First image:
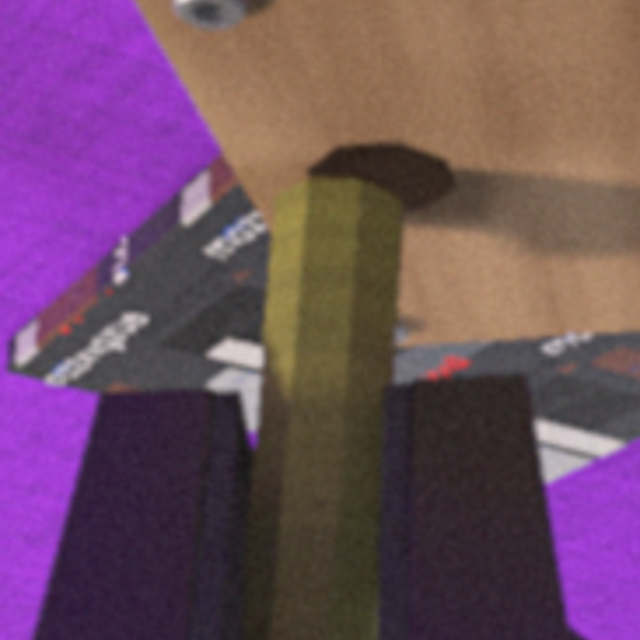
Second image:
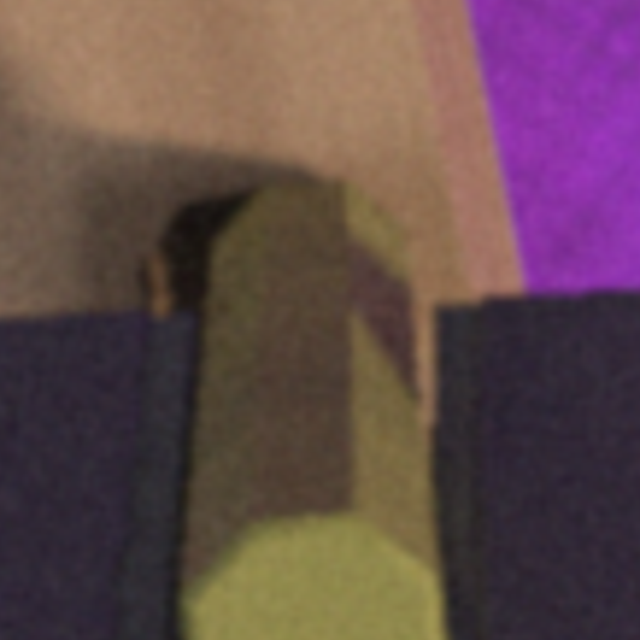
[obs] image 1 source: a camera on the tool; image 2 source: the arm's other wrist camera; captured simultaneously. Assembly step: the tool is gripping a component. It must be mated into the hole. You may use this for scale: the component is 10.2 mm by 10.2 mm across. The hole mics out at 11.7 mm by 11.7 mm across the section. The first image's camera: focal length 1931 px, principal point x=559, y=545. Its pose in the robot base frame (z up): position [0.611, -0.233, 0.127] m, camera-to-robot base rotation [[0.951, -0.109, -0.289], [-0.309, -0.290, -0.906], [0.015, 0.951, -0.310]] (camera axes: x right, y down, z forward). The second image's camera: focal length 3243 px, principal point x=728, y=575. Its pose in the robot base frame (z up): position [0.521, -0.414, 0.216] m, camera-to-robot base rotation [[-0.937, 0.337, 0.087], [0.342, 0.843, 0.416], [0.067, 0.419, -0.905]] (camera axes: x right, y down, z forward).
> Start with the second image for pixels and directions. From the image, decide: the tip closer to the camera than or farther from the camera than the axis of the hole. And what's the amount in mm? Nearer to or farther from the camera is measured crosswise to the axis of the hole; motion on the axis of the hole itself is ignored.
closer, 2.5 mm

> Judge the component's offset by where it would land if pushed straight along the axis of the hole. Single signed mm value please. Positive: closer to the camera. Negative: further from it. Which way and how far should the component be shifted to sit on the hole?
-2.5

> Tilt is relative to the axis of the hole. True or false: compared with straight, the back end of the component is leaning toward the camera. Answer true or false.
true

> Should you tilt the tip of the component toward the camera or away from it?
toward

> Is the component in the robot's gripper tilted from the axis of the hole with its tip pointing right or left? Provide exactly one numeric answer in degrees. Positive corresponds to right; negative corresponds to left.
-2

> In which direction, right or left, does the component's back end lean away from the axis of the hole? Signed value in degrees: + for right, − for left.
2
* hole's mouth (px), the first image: x=382, y=178
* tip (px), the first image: x=341, y=204
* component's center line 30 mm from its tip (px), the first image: x=315, y=551
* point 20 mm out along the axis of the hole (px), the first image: x=379, y=404
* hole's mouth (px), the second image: x=252, y=295
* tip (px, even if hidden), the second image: x=314, y=271
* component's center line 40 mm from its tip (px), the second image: x=314, y=567
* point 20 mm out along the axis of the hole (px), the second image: x=225, y=437
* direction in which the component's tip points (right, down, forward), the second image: [-0.12, -0.40, 0.91]
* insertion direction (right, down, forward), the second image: [-0.07, -0.42, 0.91]
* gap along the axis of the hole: 1.4 mm
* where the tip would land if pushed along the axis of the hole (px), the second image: x=316, y=262
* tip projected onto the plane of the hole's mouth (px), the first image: x=341, y=189

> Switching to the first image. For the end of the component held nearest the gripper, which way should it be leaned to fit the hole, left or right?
right

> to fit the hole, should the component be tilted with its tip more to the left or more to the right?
left
